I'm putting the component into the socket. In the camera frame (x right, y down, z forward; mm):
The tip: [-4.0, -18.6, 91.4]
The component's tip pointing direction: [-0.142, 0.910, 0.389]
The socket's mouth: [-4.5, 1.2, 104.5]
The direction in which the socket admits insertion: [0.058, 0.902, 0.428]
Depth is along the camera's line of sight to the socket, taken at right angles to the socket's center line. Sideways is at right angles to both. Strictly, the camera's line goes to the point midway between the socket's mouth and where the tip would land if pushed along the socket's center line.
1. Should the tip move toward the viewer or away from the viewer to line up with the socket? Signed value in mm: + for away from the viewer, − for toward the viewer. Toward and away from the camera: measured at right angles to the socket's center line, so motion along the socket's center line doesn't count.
3.4
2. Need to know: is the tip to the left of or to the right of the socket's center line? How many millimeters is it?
1.6 mm right
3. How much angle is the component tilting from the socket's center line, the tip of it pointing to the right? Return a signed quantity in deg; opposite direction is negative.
-11.6
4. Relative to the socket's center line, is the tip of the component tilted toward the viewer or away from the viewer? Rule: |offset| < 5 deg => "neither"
neither
